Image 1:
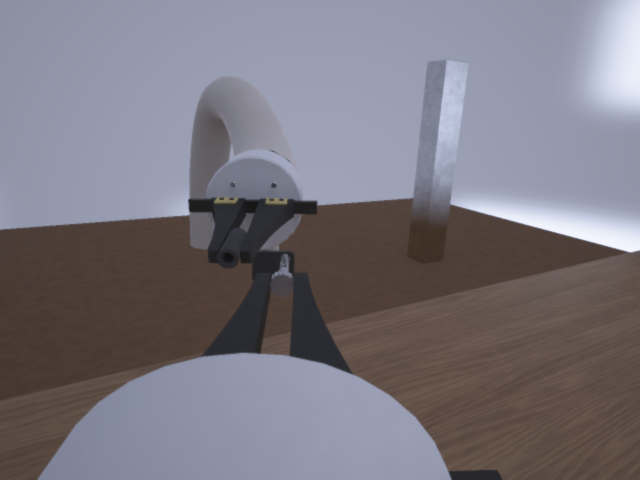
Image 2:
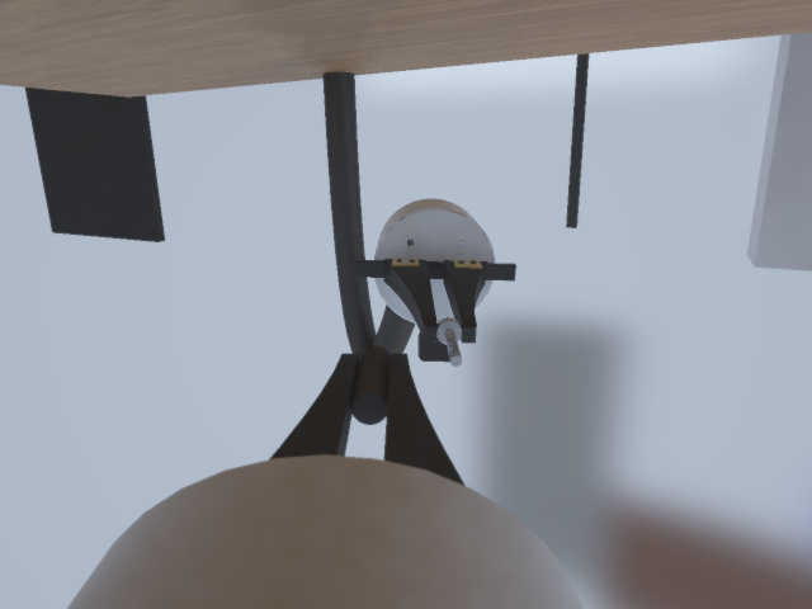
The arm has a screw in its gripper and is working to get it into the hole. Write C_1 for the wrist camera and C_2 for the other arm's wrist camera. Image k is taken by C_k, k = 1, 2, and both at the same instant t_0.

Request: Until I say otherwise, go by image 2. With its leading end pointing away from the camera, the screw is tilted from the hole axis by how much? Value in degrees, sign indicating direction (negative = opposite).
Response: -1
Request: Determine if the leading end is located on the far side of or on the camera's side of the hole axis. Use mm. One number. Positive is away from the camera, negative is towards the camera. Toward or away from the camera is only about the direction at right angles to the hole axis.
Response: +3
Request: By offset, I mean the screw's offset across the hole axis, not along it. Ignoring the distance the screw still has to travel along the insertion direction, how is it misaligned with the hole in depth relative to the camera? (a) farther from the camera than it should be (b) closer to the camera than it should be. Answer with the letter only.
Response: a
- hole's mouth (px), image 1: [227, 258]
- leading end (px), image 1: [285, 258]
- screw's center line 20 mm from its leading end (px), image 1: [283, 272]
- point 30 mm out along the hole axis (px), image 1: [216, 281]
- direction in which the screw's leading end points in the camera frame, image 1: [-0.03, -0.29, 0.96]
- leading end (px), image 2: [456, 361]
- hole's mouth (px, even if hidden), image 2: [375, 359]
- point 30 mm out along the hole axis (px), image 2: [379, 332]
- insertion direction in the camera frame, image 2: [0.00, 0.29, -0.96]
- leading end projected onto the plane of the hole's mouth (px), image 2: [456, 361]
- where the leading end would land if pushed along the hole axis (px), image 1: [285, 258]
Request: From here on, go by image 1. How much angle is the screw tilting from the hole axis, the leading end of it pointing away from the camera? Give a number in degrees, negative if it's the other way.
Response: +1
